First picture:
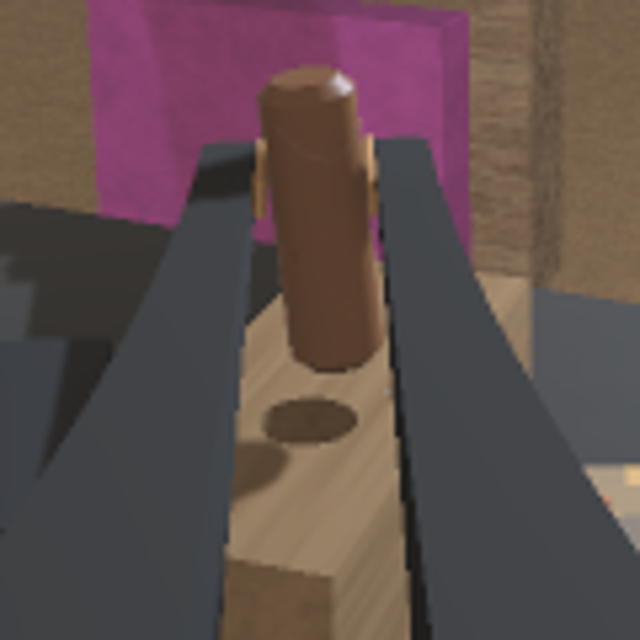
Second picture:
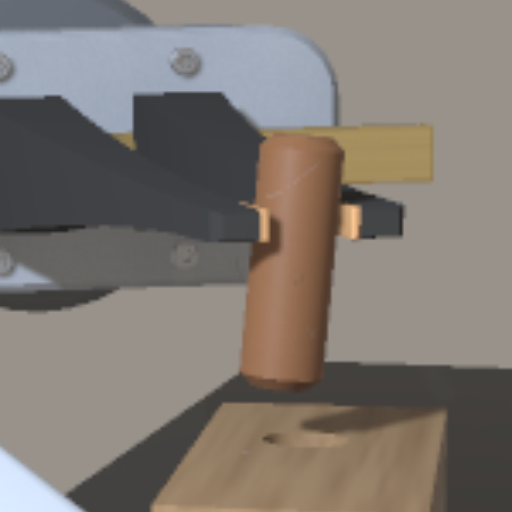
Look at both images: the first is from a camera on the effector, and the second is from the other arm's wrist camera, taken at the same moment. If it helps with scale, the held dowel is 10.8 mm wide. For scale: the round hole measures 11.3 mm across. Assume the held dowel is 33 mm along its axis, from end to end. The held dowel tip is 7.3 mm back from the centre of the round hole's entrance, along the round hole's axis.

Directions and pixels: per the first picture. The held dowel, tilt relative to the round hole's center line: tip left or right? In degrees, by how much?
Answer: right, 5 deg
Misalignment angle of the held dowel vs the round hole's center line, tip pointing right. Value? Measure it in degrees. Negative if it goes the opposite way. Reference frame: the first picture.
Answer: 5
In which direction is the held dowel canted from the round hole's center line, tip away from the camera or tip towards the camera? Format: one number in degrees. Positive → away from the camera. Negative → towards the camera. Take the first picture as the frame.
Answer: 0
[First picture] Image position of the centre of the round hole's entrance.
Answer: (307, 420)
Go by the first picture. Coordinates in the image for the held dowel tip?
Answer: (338, 358)
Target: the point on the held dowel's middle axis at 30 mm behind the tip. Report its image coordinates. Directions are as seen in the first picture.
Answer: (307, 105)
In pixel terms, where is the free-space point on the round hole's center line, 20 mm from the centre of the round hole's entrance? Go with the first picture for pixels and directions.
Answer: (302, 255)
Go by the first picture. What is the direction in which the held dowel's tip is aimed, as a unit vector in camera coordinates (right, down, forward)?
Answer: [0.11, 0.97, 0.21]
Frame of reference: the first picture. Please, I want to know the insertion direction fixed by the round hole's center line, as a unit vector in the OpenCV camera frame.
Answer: [0.02, 0.98, 0.21]
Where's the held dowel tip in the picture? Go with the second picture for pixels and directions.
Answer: (280, 386)
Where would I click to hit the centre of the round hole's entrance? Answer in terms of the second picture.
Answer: (306, 439)
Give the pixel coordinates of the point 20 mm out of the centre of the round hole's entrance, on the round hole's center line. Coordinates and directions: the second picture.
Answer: (306, 290)
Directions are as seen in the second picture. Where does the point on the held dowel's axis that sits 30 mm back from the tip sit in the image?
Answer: (301, 161)
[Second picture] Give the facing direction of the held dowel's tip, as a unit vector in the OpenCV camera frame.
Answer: [-0.06, 0.99, 0.11]
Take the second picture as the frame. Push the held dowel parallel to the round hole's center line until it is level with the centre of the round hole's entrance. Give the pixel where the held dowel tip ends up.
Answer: (279, 441)
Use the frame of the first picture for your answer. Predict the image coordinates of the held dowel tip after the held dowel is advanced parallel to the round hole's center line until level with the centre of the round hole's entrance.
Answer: (340, 417)
